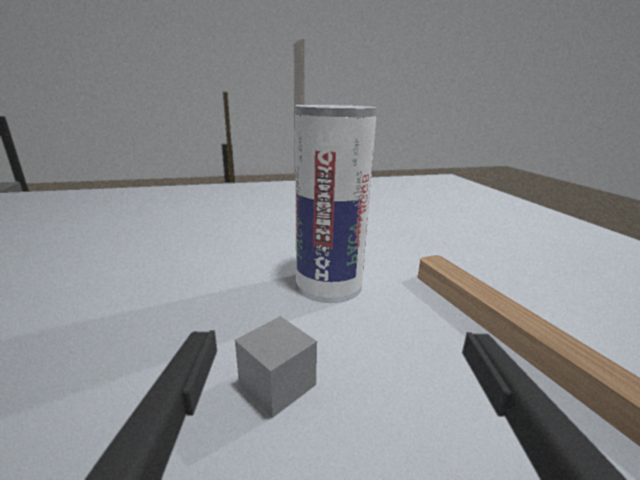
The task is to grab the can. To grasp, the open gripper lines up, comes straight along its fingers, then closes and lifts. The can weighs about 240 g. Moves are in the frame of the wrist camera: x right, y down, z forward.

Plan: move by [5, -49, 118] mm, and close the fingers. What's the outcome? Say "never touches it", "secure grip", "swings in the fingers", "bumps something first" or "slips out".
slips out
